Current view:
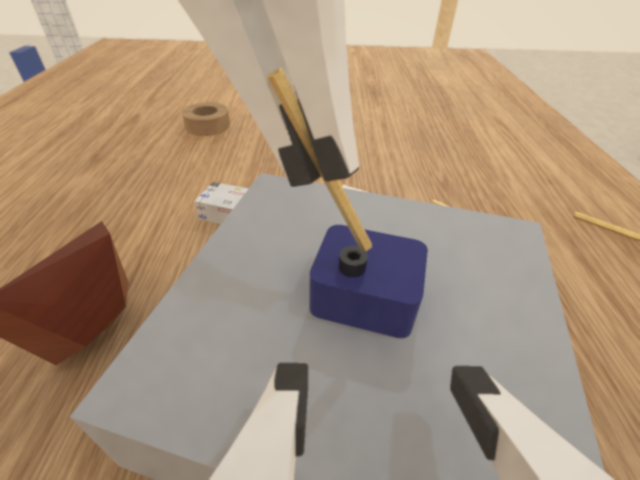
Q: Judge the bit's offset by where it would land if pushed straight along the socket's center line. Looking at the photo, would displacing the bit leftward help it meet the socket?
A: Yes

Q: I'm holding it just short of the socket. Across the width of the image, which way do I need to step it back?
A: To the left.

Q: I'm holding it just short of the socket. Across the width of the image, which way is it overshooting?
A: To the right.

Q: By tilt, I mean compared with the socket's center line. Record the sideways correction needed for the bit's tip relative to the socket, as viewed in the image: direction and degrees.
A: Left, 27°
